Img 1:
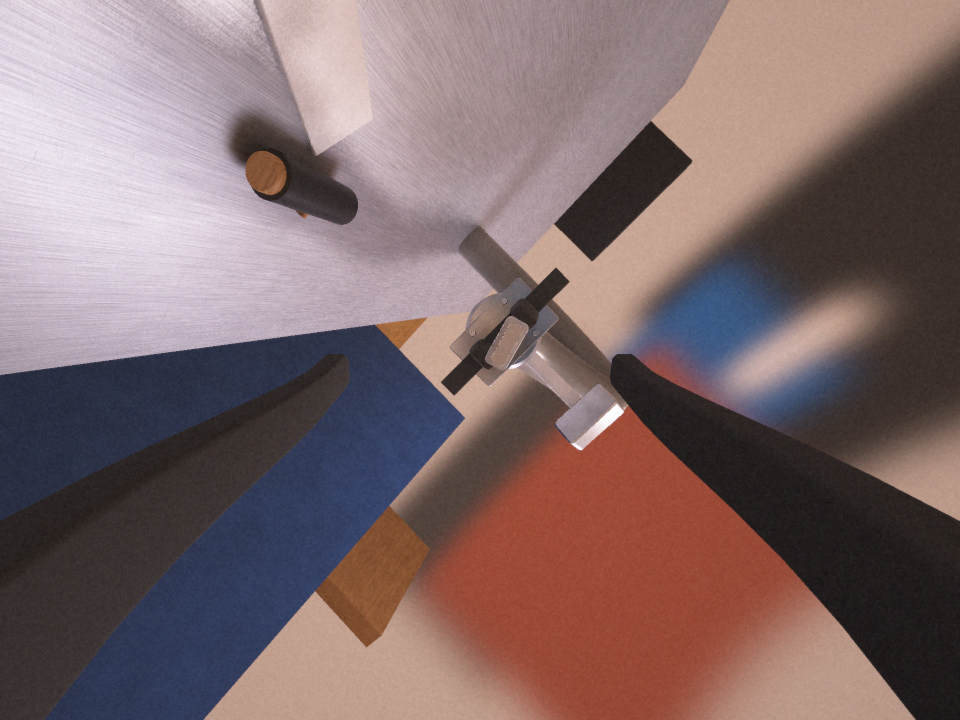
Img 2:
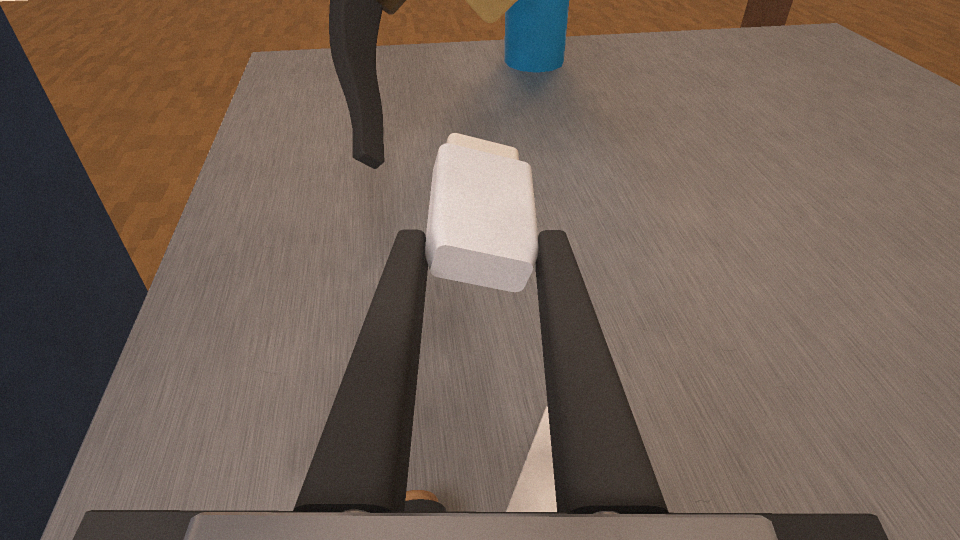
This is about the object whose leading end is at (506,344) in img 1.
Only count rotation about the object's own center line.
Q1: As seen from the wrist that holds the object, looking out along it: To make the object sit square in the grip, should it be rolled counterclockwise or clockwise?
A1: Counterclockwise

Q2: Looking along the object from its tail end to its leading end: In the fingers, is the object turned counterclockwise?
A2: No

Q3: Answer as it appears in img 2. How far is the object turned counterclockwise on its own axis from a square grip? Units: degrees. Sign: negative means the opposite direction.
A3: -15.8

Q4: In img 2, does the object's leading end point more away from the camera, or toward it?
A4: Away
